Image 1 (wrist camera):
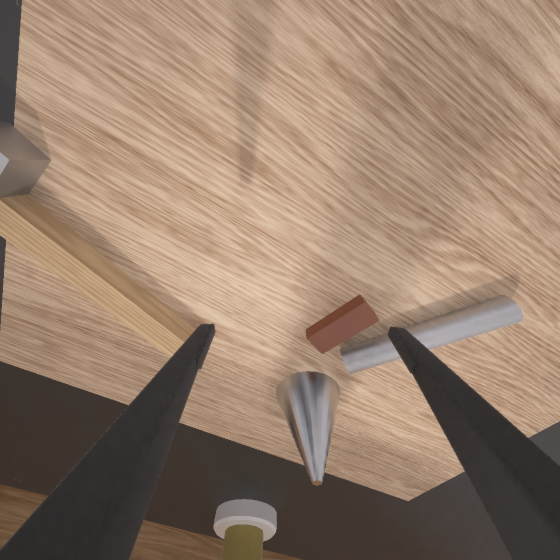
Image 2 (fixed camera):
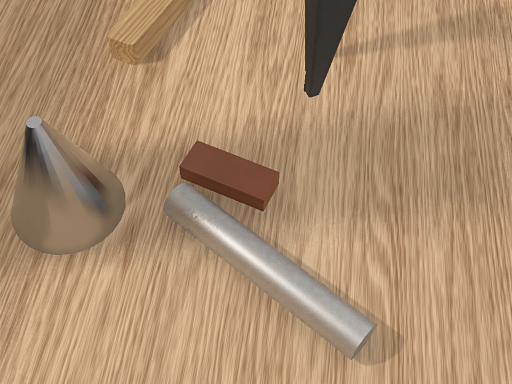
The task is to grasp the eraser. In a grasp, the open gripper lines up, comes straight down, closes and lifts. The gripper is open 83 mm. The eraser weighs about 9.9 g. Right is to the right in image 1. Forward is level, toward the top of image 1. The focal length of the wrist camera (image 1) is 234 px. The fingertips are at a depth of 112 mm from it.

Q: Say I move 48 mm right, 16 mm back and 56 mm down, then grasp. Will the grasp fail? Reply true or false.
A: true

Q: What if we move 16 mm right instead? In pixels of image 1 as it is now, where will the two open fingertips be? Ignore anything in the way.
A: (248, 327) and (422, 331)

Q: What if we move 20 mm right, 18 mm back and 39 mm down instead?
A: (263, 311) and (388, 314)

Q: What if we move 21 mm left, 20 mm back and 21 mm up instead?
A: (161, 393) and (350, 397)

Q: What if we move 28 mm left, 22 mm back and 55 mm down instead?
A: (200, 303) and (313, 305)

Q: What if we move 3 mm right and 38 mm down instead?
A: (235, 288) and (368, 291)

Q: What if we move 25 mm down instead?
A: (226, 299) and (370, 302)

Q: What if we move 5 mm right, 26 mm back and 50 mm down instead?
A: (244, 312) and (359, 314)
